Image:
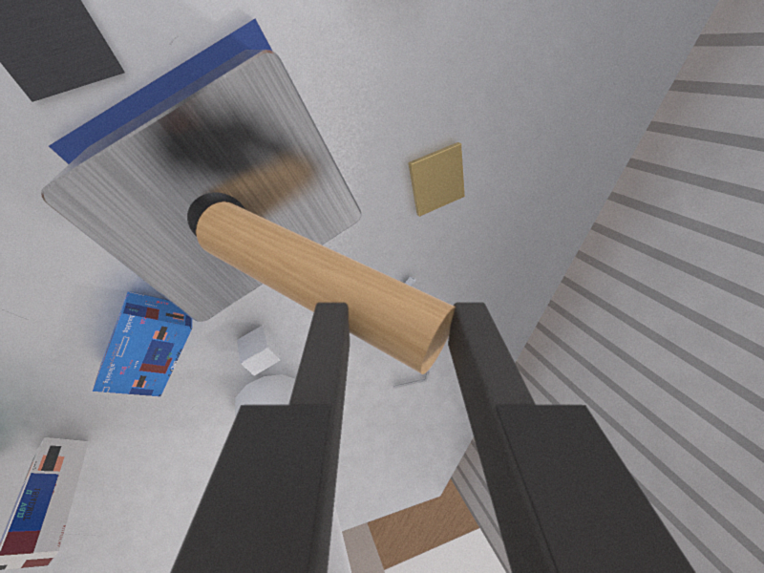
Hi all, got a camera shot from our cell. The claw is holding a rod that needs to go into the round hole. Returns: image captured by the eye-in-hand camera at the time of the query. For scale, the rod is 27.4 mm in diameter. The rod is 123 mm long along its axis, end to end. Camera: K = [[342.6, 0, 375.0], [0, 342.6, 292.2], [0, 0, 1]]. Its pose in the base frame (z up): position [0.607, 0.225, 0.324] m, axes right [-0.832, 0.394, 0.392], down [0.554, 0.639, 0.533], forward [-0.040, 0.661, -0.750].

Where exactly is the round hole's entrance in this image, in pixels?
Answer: [218, 220]
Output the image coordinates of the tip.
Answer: [221, 228]
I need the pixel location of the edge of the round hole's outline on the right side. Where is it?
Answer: [248, 219]
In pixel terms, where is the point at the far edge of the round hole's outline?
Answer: [222, 245]
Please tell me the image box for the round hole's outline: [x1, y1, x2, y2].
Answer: [187, 192, 248, 245]
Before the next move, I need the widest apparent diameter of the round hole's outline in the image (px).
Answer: 62
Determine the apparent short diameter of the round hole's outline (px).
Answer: 52
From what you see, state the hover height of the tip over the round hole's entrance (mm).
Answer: 9
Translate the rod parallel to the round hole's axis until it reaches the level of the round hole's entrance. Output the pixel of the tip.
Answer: [220, 221]
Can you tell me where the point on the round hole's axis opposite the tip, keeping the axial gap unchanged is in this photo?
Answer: [219, 227]
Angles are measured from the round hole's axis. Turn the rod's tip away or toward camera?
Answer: away
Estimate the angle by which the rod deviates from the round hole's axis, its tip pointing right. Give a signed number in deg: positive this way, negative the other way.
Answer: -33.4
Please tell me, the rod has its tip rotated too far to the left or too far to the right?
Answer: Too far to the left.
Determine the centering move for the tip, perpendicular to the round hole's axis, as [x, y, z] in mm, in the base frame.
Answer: [0.2, -1.2, 0.0]
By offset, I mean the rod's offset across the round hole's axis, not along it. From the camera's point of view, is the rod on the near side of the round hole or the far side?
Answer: The far side.
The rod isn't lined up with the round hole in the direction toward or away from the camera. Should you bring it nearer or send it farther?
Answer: Nearer
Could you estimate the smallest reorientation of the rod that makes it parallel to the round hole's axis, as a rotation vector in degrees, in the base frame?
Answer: [20, 27, 0]
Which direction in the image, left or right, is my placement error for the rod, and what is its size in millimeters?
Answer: Right, 1 mm
